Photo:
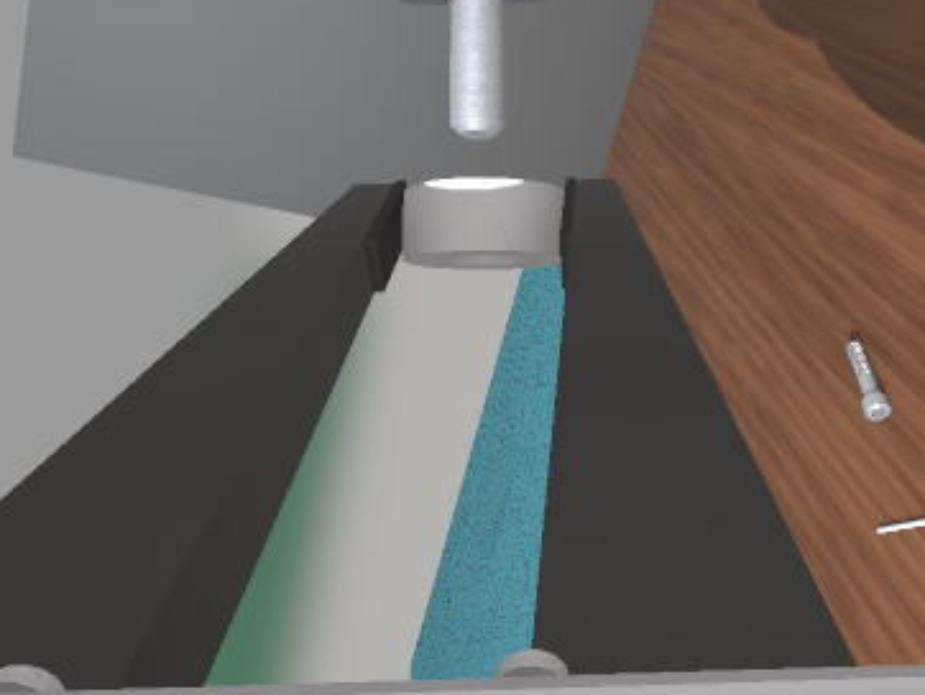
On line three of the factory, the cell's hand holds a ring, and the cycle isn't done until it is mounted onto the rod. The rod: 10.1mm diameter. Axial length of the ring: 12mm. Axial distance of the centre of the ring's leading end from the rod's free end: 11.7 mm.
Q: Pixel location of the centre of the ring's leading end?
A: [486, 193]
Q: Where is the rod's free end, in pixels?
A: [478, 134]
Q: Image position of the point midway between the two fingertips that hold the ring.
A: [488, 201]
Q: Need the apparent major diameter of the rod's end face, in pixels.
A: 36 px
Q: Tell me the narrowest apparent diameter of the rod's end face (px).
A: 9 px
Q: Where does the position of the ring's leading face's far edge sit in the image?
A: [485, 207]
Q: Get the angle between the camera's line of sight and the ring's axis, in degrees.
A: 79°
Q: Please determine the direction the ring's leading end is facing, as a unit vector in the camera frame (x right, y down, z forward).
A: [-0.02, -0.99, 0.15]
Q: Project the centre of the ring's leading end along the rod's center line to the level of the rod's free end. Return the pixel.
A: [486, 129]
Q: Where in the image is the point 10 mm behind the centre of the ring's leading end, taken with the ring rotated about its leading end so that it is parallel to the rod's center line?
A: [486, 250]
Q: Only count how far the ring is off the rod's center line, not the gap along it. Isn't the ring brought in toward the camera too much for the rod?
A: Yes
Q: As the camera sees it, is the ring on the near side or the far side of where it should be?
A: the near side
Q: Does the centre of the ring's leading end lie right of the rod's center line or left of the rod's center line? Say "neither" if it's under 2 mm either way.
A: neither
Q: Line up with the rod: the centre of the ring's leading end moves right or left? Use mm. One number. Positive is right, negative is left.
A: -1.4
